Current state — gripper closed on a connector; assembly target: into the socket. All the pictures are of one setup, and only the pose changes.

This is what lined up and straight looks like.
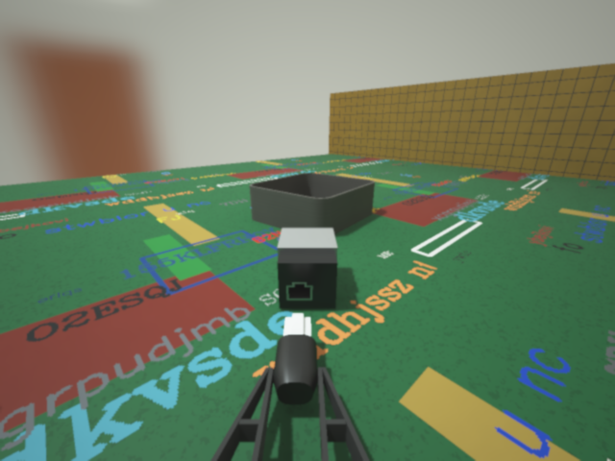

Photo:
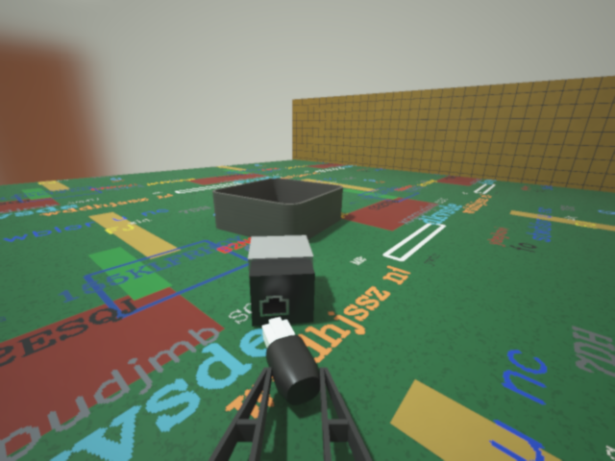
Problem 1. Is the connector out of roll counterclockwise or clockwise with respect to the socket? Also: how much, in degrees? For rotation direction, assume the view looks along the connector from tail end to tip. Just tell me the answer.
Counterclockwise, 1°
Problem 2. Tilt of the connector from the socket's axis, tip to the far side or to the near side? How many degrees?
Far side, 2°
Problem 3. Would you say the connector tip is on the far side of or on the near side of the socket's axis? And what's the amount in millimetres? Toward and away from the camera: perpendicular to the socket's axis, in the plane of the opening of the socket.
Far side, 2.2 mm
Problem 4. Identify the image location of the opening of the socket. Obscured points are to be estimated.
(274, 307)

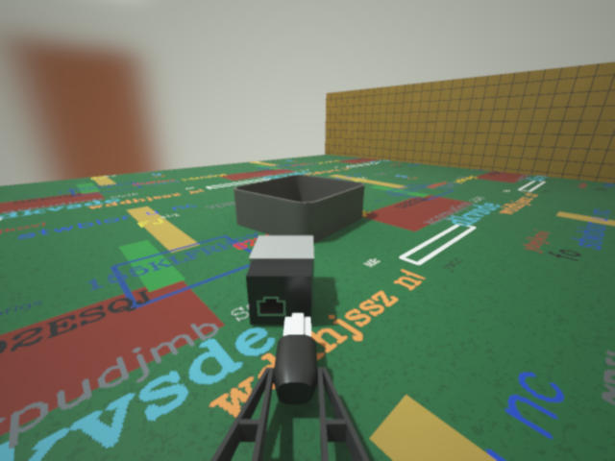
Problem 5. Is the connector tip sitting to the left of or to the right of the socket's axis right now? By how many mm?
Right, 13.8 mm
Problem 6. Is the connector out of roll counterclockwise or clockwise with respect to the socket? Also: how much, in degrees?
0°
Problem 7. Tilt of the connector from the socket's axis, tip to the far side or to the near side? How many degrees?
0°
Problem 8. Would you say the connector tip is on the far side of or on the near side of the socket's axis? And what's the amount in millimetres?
Near side, 2.2 mm
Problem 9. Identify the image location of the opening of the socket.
(271, 308)

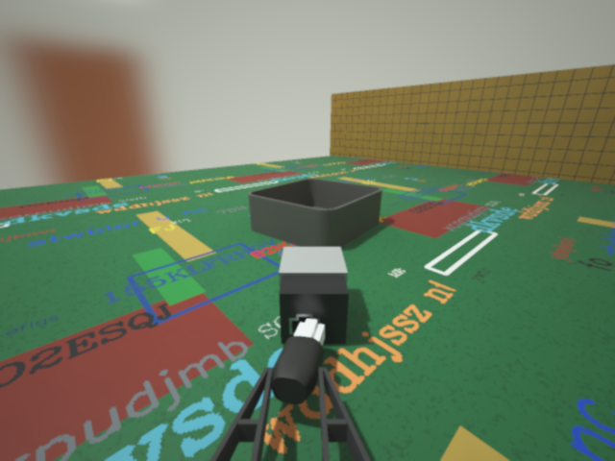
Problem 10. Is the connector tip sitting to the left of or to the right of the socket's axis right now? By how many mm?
Right, 3.8 mm
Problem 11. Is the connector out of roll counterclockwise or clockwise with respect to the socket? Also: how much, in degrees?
Counterclockwise, 4°
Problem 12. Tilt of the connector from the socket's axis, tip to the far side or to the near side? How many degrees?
Far side, 6°
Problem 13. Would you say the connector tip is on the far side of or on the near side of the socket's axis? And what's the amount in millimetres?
Near side, 0.7 mm
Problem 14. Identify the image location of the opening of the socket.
(304, 326)

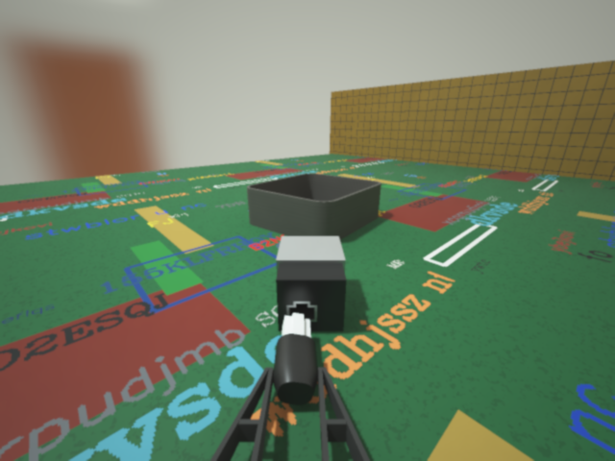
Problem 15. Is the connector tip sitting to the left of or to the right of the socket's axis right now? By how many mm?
Left, 2.6 mm
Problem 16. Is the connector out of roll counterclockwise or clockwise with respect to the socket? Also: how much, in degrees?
Clockwise, 12°
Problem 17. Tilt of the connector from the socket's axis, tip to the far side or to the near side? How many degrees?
0°
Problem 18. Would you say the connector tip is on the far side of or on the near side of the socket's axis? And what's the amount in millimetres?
Far side, 2.9 mm
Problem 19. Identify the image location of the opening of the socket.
(301, 313)
